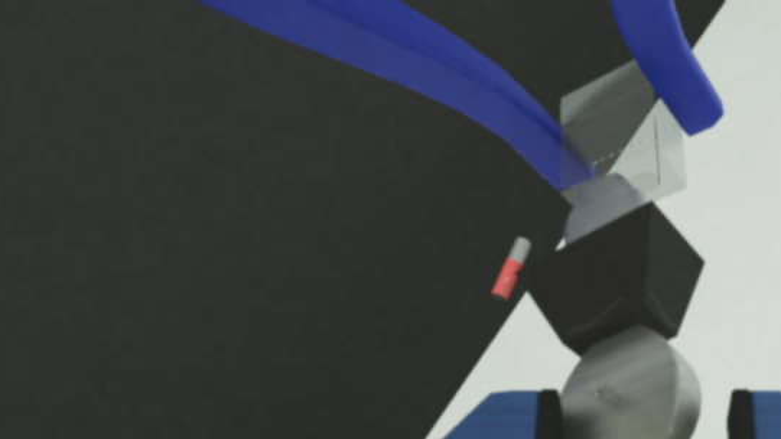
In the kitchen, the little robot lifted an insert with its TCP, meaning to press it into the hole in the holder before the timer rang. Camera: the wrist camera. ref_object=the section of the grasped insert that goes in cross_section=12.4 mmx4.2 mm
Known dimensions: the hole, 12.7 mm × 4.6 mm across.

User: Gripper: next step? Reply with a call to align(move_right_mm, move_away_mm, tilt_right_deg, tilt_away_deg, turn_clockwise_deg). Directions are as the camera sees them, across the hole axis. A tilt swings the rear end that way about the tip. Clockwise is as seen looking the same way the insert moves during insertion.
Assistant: align(3.4, 16.7, -4, 1, 1)
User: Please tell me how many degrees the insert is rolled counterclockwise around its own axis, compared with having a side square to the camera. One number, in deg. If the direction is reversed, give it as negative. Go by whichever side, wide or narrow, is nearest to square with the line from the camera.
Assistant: 28
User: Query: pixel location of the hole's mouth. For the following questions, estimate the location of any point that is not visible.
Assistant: (623, 192)
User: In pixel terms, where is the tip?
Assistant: (601, 186)
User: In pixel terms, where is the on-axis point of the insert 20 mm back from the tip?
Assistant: (615, 302)
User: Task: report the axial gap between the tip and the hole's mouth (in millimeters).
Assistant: 15.5
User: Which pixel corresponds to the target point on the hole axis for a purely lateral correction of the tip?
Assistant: (627, 265)
